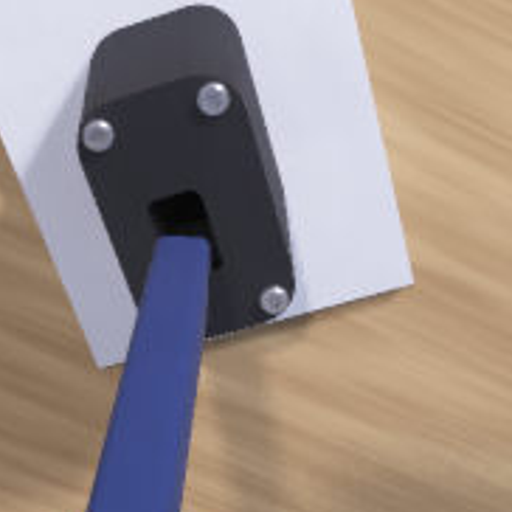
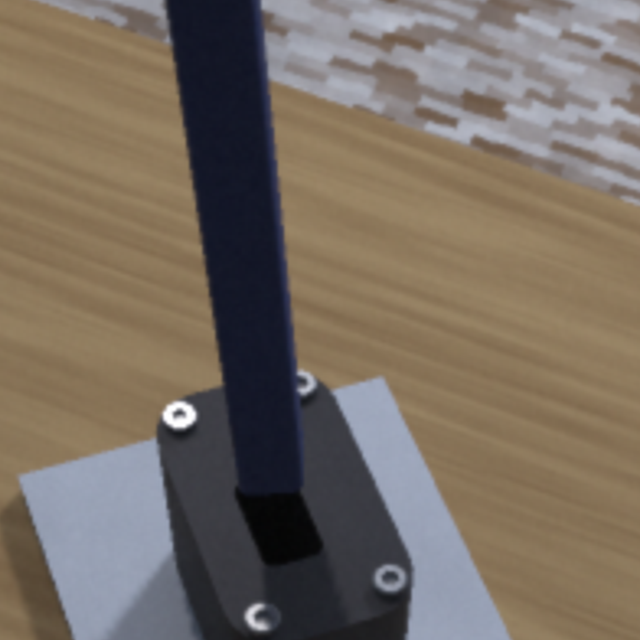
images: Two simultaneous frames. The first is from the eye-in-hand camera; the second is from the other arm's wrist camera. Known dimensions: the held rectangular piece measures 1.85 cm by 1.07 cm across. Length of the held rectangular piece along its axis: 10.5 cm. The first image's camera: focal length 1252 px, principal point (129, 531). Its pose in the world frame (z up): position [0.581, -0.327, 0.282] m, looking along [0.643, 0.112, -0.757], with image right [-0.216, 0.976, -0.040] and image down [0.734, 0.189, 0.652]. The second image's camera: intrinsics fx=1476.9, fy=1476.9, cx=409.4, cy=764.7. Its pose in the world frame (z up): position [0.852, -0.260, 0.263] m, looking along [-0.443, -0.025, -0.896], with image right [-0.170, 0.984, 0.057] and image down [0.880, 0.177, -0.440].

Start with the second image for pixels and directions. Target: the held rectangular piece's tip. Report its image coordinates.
(271, 454)

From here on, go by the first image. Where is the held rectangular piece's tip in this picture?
(181, 282)

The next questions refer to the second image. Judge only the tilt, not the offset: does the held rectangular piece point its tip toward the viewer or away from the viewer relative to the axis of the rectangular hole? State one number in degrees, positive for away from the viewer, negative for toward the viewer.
-9.0

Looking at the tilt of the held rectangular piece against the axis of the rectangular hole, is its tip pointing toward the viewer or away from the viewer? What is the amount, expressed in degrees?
9.0° toward

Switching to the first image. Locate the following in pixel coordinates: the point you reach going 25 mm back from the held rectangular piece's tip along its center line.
(171, 332)

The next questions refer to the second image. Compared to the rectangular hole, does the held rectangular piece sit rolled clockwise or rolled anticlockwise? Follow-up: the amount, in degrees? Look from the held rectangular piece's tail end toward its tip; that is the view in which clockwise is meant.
19.0° clockwise

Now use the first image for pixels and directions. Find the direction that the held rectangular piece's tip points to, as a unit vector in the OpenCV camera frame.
[0.10, -0.52, 0.85]

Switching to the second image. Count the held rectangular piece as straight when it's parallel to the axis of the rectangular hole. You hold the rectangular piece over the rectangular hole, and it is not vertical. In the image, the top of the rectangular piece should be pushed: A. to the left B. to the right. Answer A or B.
B

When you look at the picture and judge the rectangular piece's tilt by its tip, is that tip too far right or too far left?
The tip is too far right.

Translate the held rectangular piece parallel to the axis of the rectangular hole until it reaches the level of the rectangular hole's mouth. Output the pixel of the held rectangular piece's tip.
(274, 519)

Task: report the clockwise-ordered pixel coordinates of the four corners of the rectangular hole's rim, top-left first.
(230, 485), (290, 468), (327, 552), (265, 570)

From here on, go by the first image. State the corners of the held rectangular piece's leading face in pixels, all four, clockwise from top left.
(155, 235), (210, 238), (206, 328), (153, 325)

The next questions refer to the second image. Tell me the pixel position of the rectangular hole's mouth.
(278, 518)

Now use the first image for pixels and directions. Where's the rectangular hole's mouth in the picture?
(185, 236)

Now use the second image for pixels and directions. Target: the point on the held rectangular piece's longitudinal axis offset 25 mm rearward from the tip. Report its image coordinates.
(256, 332)

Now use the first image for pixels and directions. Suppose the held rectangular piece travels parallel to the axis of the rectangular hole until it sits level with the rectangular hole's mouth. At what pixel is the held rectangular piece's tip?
(181, 237)

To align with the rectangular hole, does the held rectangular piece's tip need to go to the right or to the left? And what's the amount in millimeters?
0.8 mm right
